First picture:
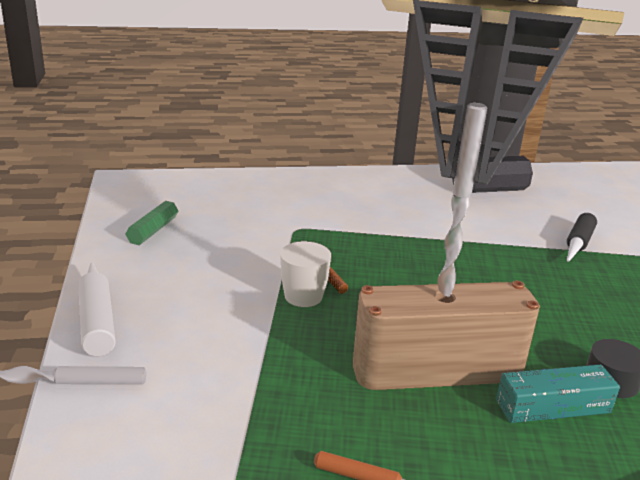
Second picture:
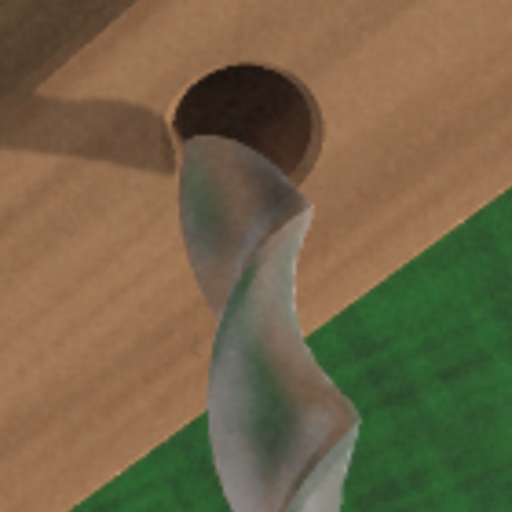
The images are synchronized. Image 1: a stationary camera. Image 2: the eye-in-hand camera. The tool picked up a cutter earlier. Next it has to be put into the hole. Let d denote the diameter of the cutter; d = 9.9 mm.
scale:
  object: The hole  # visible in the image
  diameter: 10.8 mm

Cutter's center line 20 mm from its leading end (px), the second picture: (267, 331)
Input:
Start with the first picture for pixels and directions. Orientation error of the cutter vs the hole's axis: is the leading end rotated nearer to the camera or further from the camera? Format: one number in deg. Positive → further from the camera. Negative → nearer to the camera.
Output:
-1.3
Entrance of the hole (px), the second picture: (243, 136)
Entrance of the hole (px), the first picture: (445, 296)
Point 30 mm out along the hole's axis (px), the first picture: (452, 251)
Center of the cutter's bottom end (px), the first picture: (444, 292)
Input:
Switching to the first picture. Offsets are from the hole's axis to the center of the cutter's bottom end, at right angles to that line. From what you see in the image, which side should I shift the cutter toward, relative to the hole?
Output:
The right
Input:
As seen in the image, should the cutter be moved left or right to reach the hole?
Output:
Right
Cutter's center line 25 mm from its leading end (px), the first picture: (451, 253)
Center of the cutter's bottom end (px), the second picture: (239, 174)
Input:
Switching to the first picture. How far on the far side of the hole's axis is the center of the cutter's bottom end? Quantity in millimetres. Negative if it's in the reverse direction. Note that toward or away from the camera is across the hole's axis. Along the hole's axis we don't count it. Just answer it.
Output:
-0.7
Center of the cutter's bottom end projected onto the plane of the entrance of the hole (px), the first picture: (443, 297)
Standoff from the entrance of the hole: 3.6 mm
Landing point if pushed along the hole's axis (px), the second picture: (235, 148)
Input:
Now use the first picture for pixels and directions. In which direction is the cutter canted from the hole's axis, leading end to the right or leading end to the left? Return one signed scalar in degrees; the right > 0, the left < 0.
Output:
-0.6
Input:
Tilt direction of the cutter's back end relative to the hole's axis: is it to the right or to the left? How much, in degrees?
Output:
0.6° right
